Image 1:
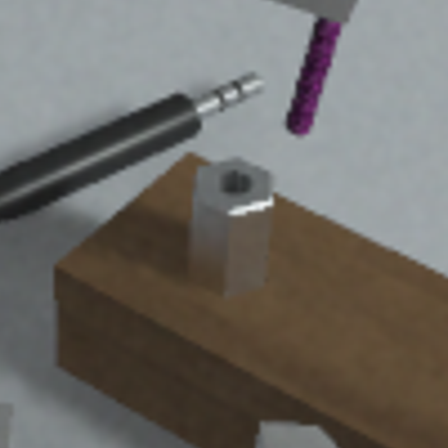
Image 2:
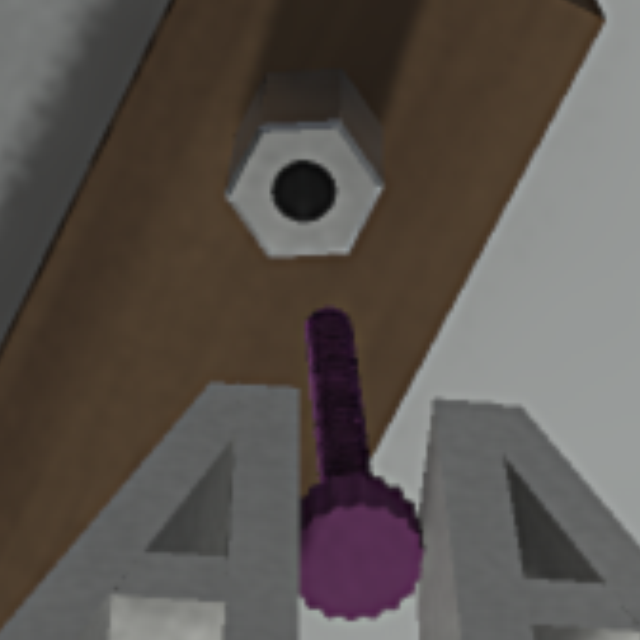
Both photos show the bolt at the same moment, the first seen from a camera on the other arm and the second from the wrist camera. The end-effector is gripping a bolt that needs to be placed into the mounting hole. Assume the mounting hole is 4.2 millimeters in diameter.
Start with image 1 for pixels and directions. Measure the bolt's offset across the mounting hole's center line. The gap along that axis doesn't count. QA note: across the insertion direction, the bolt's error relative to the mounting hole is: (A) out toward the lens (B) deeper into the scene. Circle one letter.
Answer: B
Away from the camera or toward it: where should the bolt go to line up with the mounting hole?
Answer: Toward it
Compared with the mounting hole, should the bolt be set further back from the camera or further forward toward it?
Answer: Further forward
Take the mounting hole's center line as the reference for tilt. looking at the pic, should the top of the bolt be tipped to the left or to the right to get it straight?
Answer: left
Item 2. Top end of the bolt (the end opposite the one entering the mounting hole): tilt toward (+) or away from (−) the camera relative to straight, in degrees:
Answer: -4°
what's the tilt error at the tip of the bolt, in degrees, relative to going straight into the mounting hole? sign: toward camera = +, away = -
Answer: +4°
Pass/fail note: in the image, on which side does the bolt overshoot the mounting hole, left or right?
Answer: Right
